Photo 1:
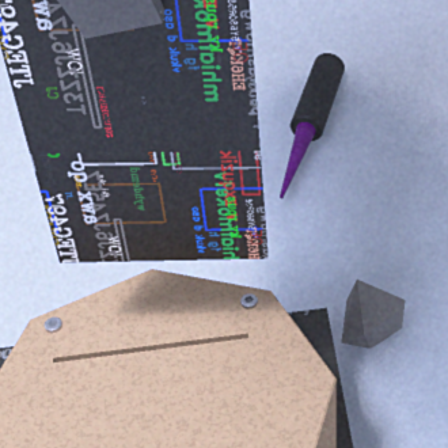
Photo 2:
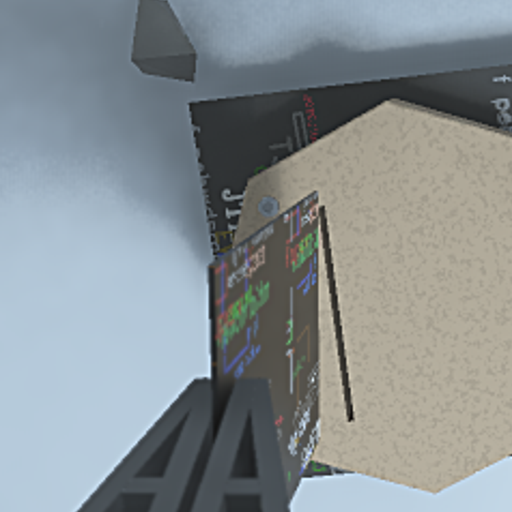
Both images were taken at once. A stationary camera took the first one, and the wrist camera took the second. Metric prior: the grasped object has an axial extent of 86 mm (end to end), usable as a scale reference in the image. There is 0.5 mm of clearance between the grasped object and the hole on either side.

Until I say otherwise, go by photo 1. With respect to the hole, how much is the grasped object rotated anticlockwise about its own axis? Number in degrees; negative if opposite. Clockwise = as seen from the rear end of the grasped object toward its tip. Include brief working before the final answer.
Across its tip, its midline runs from (65, 262) to (263, 258)
Matched to the hole, that would run from (63, 271) to (262, 249)
So it's rolled about 8° clockwise
So: -8
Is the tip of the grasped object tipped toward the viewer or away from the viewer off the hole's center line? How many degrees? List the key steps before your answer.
If it were straight, the grasped object would be seen about 43° from end-on
It's seen about 45° from end-on
Its rear end leans 45 - 43 = 2° away from the viewer, so its tip points toward the viewer
So: toward, 2°
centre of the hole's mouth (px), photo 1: (152, 347)
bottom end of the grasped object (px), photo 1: (164, 260)
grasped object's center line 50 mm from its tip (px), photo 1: (138, 106)
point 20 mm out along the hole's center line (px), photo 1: (143, 302)
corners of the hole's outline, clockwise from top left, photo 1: (55, 357), (246, 333), (246, 338), (55, 362)
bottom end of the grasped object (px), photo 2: (316, 318)
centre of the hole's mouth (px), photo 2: (336, 316)
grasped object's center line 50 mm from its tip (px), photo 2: (270, 387)
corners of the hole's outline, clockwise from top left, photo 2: (317, 208), (325, 208), (354, 418), (347, 419)
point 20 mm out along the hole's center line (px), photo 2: (327, 335)
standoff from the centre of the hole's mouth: 36.4 mm
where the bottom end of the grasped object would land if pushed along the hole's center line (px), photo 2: (334, 285)
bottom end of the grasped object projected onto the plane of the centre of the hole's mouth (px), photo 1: (179, 346)
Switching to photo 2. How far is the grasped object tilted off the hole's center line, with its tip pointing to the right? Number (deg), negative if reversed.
2
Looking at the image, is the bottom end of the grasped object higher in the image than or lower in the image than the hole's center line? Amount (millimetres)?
higher, 7.7 mm
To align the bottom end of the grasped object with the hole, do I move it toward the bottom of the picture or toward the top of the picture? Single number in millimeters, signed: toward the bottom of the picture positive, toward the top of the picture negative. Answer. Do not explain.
7.7
